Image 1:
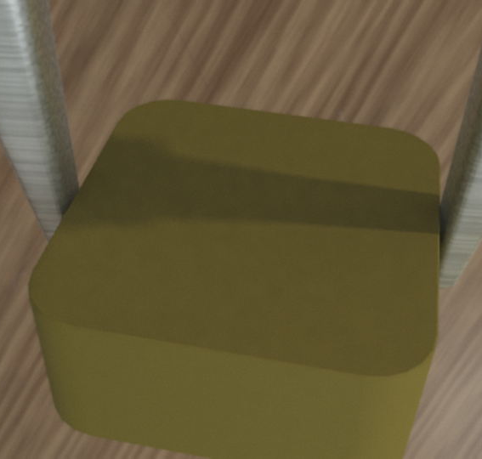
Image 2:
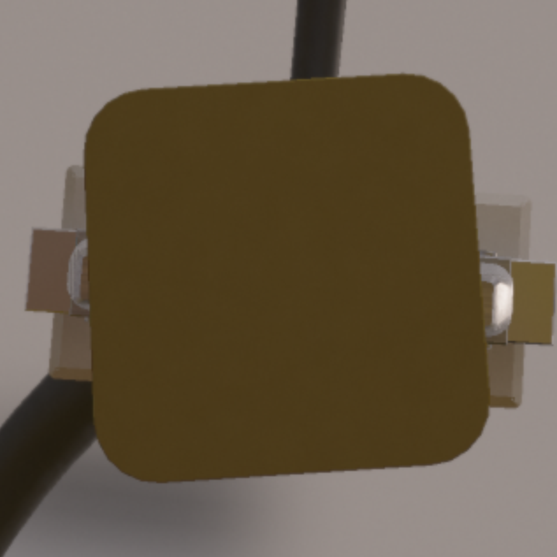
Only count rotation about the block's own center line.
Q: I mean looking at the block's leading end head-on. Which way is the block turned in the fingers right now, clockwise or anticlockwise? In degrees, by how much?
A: anticlockwise, 7°
